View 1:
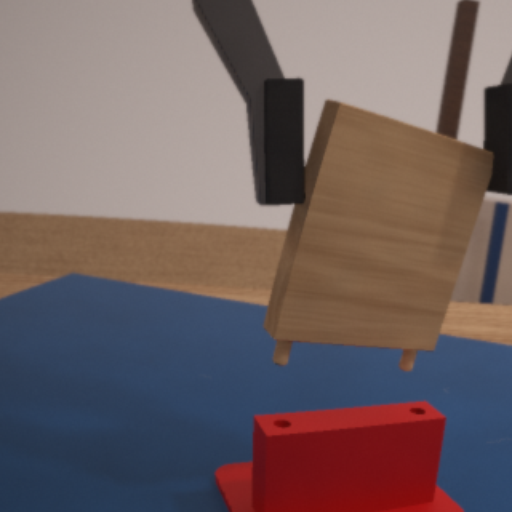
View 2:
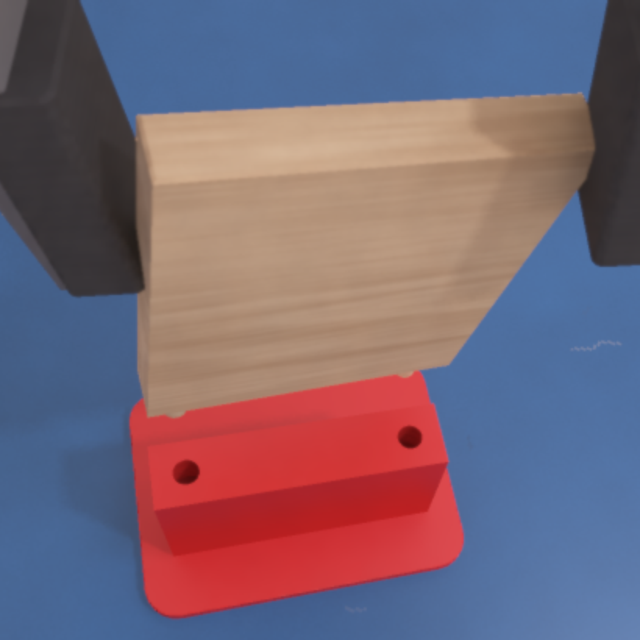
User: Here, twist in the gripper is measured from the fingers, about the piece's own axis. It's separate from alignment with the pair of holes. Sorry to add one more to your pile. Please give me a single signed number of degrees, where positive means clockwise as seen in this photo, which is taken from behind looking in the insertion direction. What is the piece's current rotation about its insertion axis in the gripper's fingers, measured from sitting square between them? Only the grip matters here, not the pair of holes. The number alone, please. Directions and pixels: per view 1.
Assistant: -14
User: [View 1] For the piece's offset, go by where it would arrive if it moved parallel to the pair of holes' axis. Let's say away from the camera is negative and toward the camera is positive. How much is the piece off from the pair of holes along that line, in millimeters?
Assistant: -7.0 mm
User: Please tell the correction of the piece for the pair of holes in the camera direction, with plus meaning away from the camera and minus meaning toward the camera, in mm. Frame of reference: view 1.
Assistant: -7.0 mm
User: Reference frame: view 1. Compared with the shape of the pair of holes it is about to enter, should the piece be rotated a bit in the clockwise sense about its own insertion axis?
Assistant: Yes
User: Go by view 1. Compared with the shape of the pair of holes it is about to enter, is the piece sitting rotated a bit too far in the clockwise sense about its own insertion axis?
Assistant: No
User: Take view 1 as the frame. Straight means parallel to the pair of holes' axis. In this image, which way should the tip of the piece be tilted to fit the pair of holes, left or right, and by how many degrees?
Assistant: Right, 9 degrees
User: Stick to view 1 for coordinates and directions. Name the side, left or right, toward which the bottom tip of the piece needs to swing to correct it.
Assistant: right
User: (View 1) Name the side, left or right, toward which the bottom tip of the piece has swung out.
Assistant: left
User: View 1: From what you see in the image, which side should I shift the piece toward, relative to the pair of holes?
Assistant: The right
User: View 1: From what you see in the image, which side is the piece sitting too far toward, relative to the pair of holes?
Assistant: The left
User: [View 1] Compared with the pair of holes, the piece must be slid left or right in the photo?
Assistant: Right
